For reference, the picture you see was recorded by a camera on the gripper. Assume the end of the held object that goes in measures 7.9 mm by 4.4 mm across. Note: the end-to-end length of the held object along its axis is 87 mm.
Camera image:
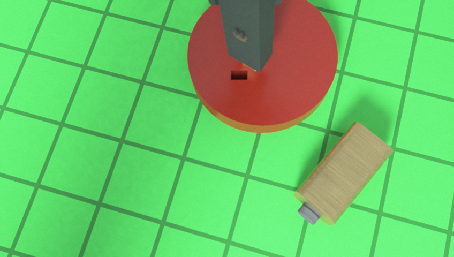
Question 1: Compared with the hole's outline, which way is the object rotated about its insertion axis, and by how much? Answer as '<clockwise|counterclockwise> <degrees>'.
clockwise 32
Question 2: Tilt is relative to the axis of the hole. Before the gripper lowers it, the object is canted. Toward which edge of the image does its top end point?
Left
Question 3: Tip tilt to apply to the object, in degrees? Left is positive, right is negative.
+3°
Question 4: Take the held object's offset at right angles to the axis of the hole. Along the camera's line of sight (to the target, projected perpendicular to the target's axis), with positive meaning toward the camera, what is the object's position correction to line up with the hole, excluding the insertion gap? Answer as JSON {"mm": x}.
{"mm": 6}
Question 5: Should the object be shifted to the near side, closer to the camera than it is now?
Yes
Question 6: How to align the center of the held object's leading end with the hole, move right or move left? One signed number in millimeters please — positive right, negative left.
-6
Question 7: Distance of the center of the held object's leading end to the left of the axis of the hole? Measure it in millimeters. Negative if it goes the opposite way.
-6
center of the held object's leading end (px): [251, 65]
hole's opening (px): [239, 74]
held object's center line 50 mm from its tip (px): [247, 19]
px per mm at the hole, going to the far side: 1.7
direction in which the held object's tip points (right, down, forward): [0.08, 0.25, 0.97]
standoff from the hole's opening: 0 mm
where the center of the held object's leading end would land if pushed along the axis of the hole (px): [251, 65]
